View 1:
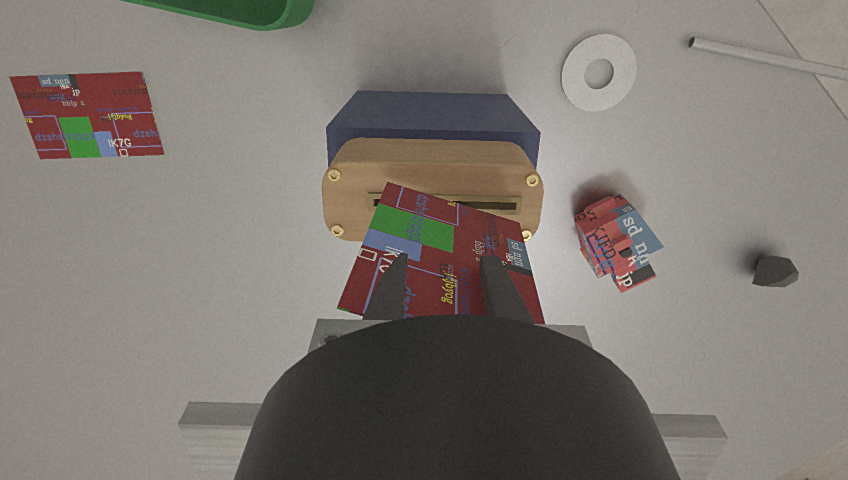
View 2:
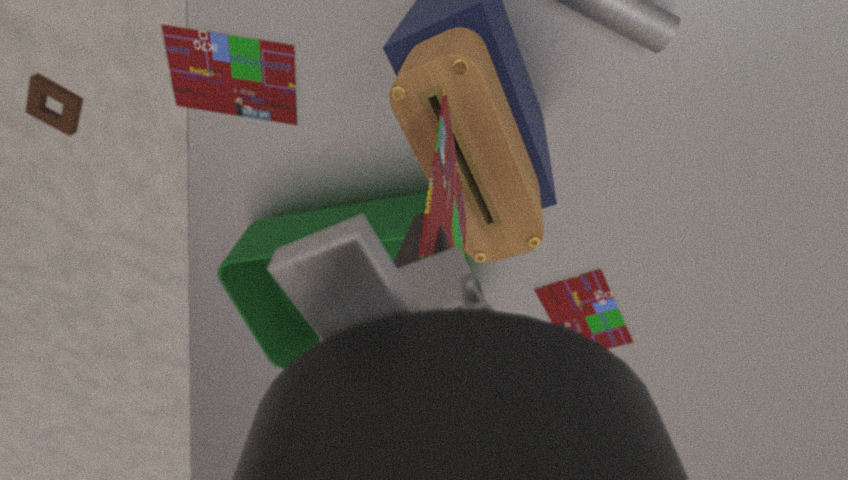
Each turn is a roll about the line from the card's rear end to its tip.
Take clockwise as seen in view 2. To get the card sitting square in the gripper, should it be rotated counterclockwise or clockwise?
Counterclockwise

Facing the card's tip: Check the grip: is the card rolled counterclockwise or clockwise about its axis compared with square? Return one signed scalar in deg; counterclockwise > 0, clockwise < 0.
15.5

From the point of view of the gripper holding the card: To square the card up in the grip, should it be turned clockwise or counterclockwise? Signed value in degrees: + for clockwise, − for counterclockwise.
-15.5
